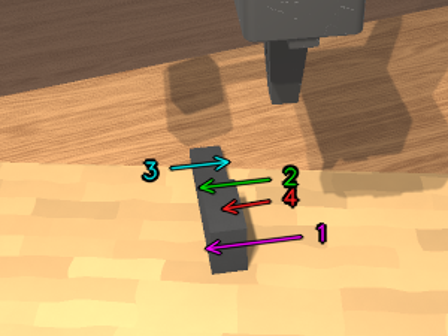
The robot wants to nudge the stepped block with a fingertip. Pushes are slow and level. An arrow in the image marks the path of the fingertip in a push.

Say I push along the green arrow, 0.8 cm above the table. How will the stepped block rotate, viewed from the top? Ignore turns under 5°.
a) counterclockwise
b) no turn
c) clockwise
a
